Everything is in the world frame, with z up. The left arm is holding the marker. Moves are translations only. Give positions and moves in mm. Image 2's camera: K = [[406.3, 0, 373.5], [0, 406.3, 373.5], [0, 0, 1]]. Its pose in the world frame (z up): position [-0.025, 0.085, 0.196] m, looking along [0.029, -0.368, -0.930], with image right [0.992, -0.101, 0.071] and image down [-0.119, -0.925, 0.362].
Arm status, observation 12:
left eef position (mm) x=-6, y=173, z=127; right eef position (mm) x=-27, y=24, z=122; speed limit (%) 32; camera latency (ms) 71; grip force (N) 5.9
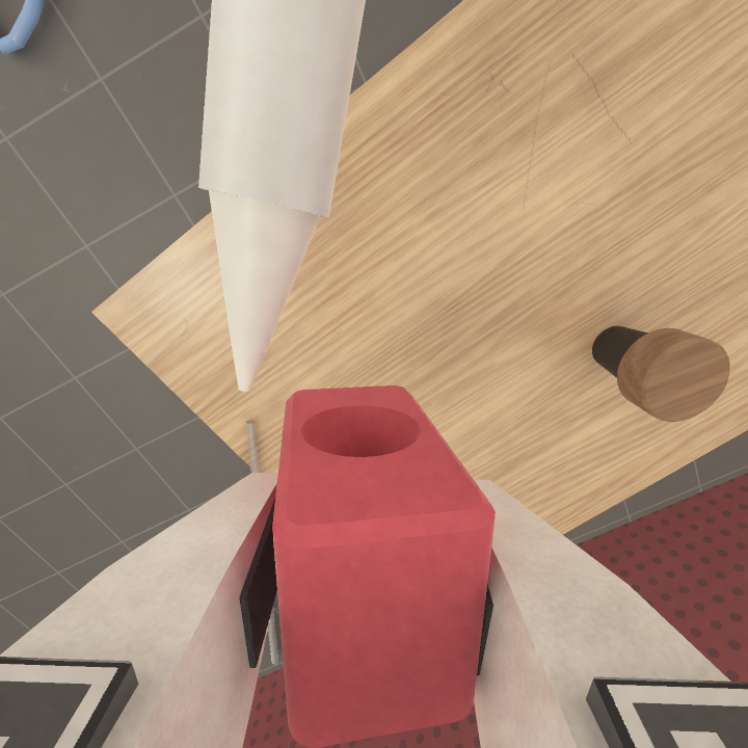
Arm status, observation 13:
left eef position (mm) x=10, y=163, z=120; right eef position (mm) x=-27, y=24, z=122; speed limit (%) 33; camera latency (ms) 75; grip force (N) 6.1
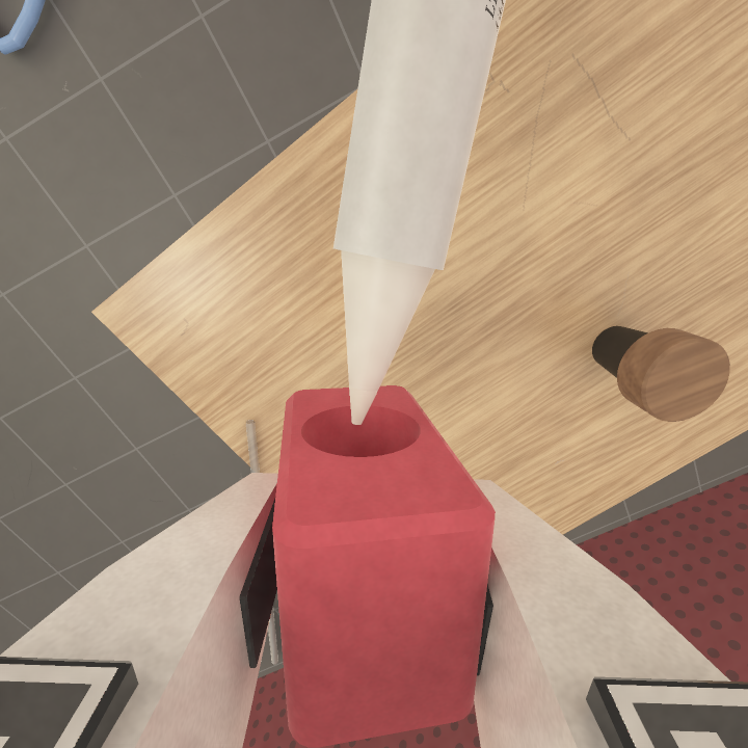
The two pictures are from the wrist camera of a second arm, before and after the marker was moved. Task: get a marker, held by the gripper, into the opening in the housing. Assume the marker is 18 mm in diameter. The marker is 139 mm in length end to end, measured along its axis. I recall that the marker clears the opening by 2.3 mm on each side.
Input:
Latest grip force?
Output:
6.1 N
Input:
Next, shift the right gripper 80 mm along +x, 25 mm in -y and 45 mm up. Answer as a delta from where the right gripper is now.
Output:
x=80, y=-25, z=45
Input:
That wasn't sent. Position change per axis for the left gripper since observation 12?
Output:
x=16, y=-10, z=-7
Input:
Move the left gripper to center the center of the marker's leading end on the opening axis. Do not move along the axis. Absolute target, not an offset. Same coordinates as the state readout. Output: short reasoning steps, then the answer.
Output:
Now at x=10, y=163, z=120
Move by x=1, y=0, z=-3
x: 10 + 1 = 11
y: 163 + 0 = 163
z: 120 - 3 = 117
So: x=11, y=163, z=117
